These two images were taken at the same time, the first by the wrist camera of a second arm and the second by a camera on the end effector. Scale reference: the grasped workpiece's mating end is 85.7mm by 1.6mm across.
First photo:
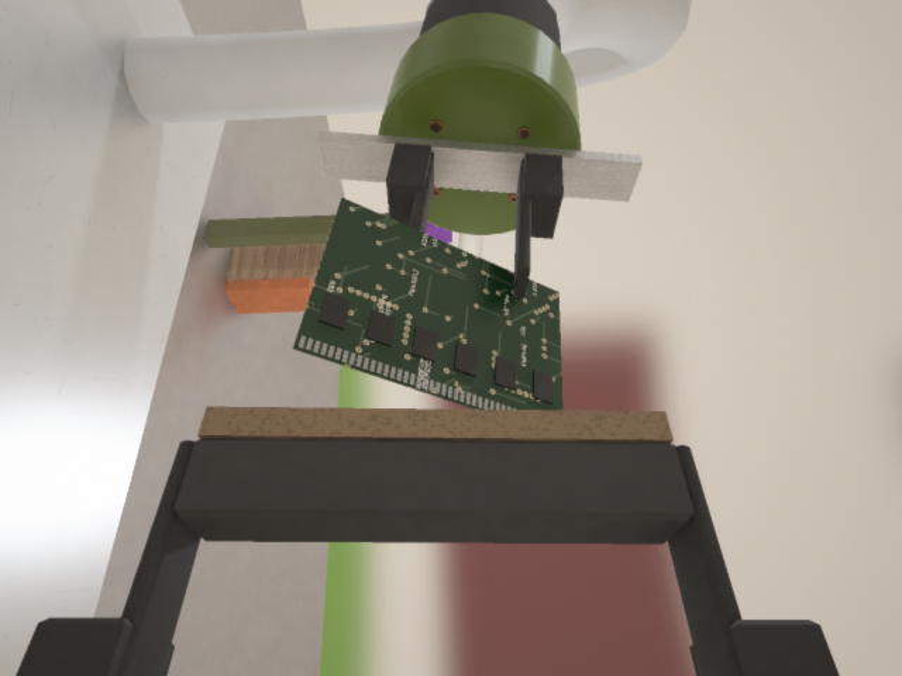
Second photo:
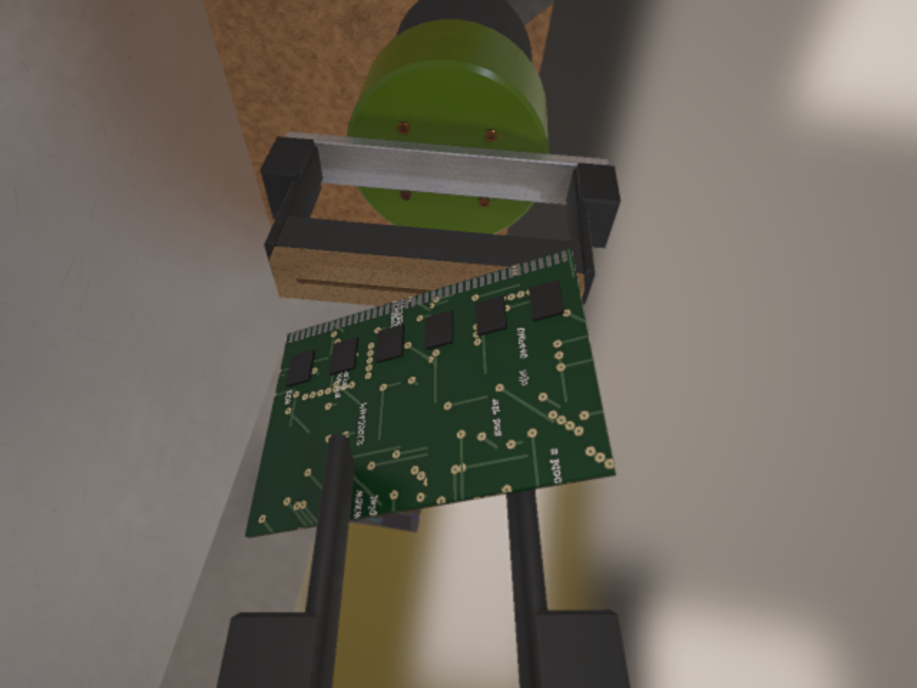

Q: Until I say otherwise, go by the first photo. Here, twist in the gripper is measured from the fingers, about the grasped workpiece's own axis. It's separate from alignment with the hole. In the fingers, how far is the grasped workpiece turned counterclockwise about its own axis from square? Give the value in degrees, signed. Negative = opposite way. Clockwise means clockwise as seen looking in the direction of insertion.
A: 26
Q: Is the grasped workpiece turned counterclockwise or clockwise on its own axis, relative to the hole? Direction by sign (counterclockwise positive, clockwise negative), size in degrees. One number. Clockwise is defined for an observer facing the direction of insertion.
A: 26
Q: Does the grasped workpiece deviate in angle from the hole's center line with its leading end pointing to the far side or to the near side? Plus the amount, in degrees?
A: far side, 2 deg
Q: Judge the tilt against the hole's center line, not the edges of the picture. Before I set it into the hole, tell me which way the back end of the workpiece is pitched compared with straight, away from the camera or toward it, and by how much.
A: Toward the camera by 2°
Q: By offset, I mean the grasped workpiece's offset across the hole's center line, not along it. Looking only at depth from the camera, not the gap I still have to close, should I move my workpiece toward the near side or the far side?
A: Toward the near side.
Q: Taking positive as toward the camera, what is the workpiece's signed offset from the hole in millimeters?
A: -21.1 mm
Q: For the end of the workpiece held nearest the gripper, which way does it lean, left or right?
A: right
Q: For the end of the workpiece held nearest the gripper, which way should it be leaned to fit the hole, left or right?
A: left
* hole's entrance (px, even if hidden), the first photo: (437, 427)
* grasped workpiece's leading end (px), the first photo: (439, 396)
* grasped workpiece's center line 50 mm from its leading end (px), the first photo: (454, 269)
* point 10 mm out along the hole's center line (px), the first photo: (438, 391)
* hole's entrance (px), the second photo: (426, 293)
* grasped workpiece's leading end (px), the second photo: (418, 295)
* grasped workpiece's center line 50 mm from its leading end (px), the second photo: (412, 465)
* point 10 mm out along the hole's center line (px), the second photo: (422, 315)
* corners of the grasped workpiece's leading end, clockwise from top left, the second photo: (293, 331), (563, 250), (564, 254), (296, 334)
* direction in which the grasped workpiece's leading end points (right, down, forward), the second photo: [-0.02, -0.80, 0.60]
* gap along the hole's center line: 21.6 mm
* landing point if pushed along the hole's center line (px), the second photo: (427, 244)
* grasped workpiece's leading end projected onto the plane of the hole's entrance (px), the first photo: (438, 467)
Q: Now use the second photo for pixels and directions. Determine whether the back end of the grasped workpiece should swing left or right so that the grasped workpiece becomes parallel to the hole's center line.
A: left
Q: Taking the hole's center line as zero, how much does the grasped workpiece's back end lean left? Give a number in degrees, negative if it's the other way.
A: -6
